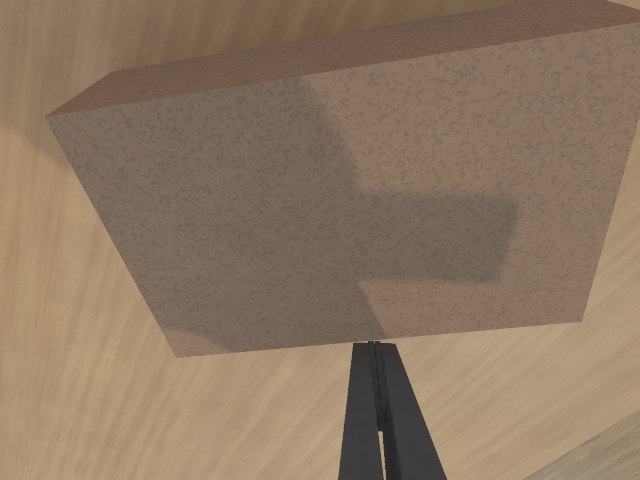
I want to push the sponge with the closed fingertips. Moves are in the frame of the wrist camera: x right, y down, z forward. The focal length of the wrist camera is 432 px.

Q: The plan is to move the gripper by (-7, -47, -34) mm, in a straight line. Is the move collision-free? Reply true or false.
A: false
